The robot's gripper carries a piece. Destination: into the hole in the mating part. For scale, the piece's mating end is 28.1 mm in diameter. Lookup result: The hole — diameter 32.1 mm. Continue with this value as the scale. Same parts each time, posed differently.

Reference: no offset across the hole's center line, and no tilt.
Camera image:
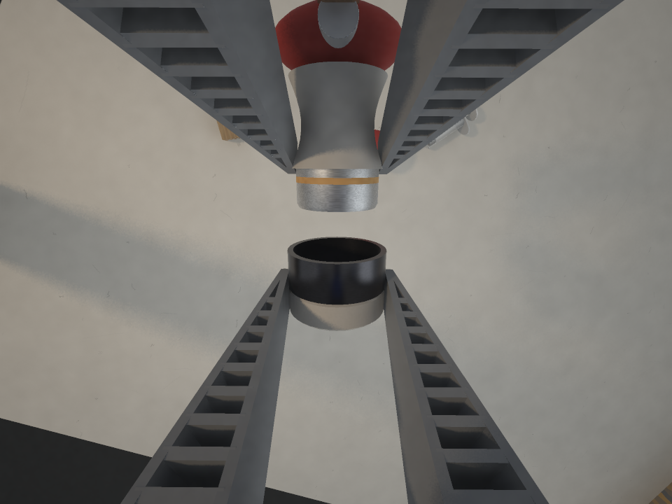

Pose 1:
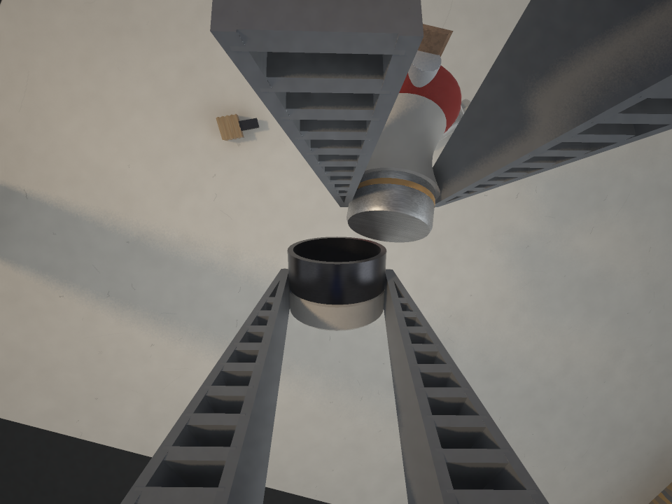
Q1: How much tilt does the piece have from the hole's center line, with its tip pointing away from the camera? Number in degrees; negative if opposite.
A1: -33

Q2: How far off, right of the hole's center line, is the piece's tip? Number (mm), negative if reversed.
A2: 17.4

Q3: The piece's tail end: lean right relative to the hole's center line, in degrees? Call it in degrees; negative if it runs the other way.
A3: 7
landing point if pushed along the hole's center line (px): [386, 255]
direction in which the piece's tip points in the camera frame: [-0.17, 0.95, -0.27]

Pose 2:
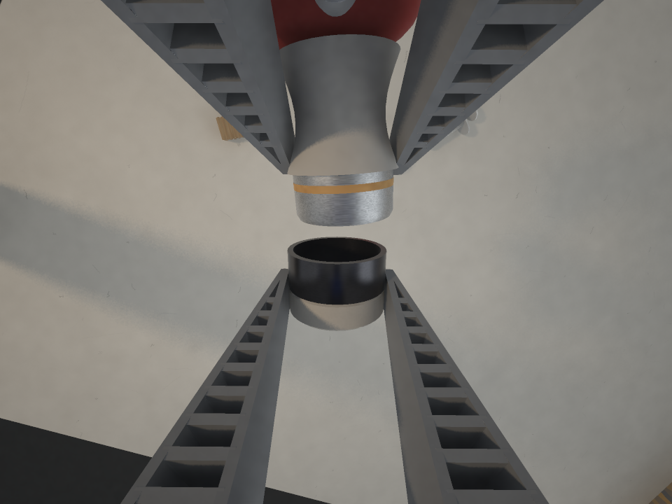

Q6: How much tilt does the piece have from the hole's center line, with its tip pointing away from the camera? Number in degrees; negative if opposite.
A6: 4

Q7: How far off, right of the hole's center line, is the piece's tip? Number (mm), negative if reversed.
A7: 2.4

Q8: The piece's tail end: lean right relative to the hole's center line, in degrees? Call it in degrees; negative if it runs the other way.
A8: -3
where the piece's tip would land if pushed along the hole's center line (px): [344, 263]
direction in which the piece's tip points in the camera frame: [0.06, 0.94, 0.34]

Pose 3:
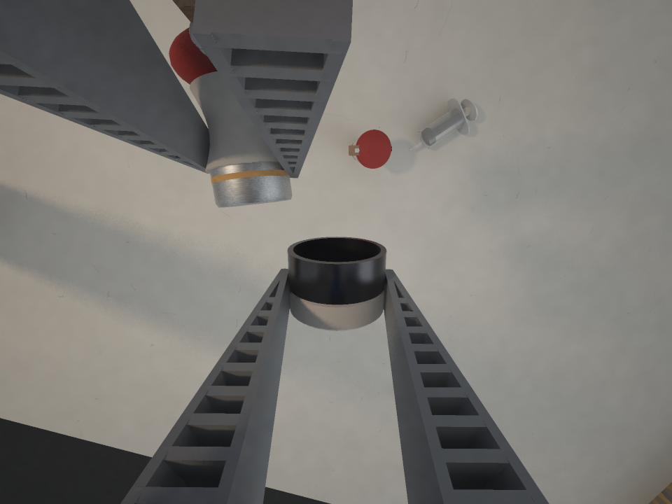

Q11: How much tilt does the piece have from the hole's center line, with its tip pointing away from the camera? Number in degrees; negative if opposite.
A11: -8

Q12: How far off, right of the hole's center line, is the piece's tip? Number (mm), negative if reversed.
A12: -29.5

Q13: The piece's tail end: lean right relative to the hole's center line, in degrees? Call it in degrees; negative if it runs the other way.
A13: -6
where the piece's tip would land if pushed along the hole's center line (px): [258, 242]
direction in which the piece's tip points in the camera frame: [0.12, 0.98, 0.17]

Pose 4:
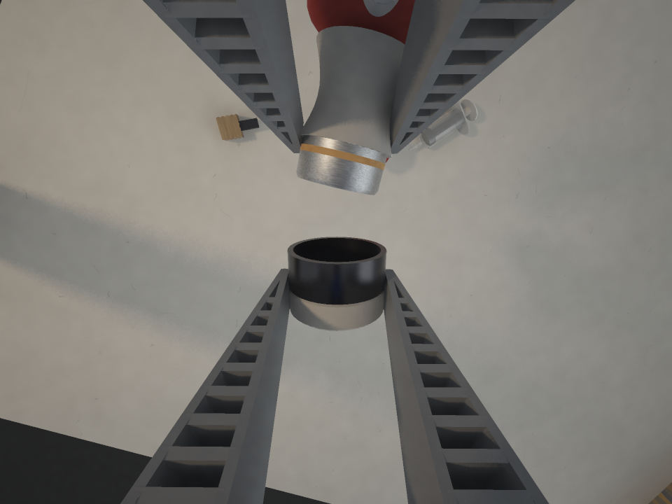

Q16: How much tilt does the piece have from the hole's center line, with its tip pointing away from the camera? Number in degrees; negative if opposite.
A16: -1

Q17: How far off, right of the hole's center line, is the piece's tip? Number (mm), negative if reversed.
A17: -0.3

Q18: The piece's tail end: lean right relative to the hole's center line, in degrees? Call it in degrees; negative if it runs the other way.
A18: 13
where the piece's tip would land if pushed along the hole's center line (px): [336, 249]
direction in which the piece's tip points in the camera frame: [-0.23, 0.94, 0.26]

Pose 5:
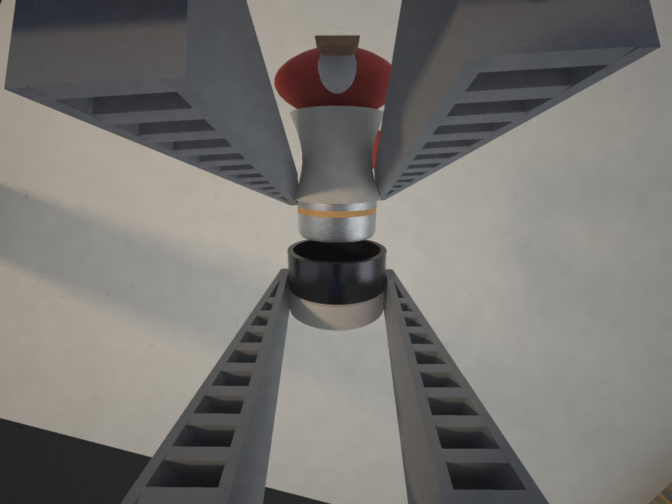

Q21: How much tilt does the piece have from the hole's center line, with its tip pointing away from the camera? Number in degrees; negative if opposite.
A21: 0

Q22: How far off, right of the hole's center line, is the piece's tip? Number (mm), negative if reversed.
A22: -0.1

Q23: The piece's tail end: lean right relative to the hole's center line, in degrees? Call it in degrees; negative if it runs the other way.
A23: 0
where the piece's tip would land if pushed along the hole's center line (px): [336, 246]
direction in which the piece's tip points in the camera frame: [0.00, 0.96, 0.28]

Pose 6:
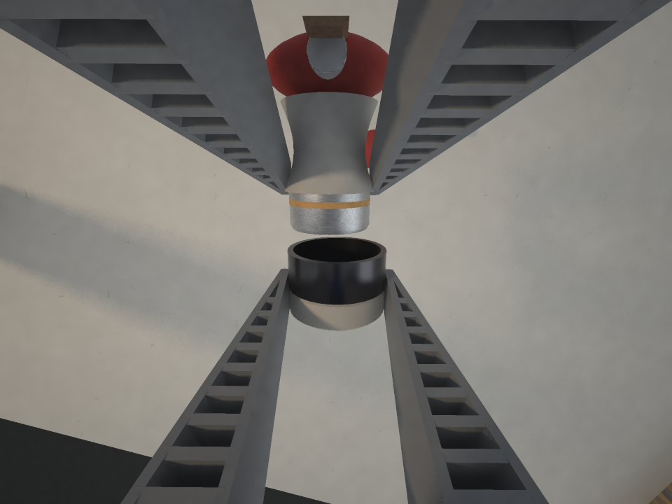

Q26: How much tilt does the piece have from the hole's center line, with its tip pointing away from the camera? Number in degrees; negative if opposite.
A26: 0

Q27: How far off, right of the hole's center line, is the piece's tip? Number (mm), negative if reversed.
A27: -2.6

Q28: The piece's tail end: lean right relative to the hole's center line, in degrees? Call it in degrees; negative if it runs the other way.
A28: 0
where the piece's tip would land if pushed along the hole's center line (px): [329, 248]
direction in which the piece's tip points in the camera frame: [0.00, 0.96, 0.28]

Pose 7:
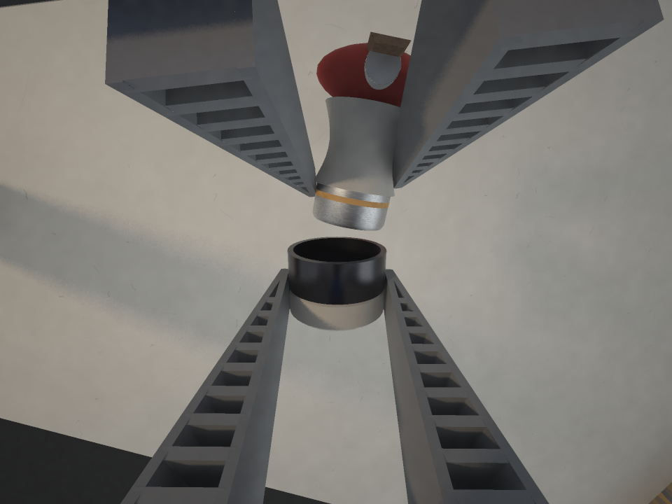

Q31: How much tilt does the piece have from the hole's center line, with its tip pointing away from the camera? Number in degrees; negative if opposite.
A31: 0

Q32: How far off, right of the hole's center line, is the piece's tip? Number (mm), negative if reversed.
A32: 3.9

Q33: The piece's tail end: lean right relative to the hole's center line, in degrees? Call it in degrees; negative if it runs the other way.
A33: 10
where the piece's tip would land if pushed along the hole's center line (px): [347, 242]
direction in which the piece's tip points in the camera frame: [-0.18, 0.94, 0.29]
